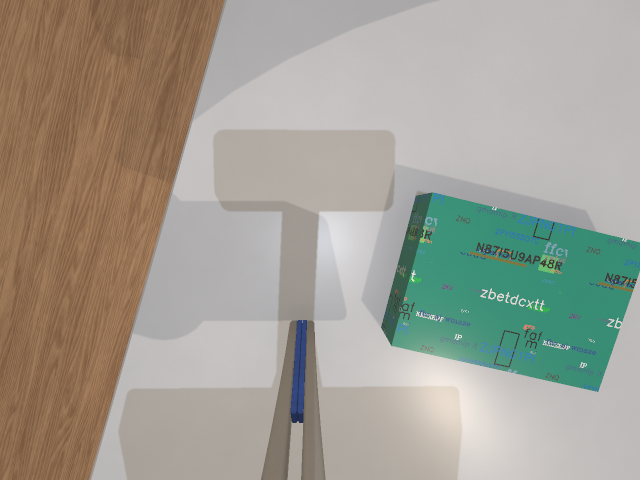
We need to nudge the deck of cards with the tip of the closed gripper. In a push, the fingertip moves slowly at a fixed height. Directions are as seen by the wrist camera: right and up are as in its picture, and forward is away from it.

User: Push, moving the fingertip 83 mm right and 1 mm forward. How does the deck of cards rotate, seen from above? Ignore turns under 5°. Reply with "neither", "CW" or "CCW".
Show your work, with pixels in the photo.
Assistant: The push goes from (302, 324) to (475, 323).
In the photo, it goes mostly right.
The center of mass is at (503, 289).
The push's line passes below the center of mass.
Pushing right, below the center of mass, turns it counterclockwise.
Answer: CCW

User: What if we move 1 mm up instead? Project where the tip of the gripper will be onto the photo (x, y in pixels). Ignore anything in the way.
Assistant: (302, 323)

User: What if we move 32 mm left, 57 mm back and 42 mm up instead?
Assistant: (167, 236)
